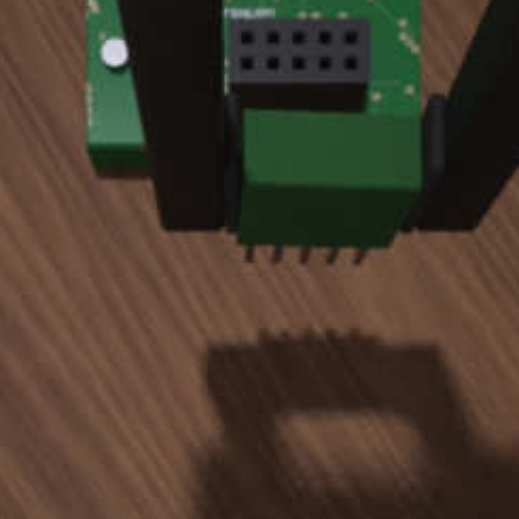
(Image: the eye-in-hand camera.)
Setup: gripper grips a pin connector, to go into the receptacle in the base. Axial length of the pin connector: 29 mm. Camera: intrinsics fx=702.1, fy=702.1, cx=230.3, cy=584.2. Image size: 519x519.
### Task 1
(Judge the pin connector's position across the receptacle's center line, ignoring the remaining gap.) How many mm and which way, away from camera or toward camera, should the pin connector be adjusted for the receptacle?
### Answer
41 mm away from the camera.

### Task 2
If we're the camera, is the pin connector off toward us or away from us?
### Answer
toward us

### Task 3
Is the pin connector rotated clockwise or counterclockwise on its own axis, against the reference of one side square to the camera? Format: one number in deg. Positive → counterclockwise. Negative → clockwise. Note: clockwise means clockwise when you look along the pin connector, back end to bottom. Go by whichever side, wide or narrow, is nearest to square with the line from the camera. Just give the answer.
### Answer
17
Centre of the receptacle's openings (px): (299, 50)
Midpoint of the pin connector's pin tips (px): (302, 246)
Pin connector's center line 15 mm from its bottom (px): (316, 201)

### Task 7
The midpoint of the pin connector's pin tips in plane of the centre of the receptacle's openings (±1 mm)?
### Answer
No
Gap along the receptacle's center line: 0.6 cm
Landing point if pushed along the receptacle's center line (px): (299, 261)
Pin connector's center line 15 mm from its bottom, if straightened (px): (311, 203)
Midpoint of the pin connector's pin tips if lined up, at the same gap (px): (302, 26)
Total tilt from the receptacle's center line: 3°
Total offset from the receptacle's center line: 4.1 cm
